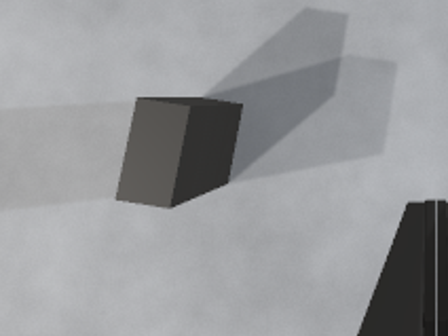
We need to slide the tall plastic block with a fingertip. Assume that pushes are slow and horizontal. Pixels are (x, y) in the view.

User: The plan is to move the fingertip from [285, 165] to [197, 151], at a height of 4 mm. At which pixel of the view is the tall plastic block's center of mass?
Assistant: [187, 145]

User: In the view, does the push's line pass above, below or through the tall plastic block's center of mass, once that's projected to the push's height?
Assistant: Below it

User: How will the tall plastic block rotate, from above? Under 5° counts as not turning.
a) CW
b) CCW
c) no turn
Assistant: a
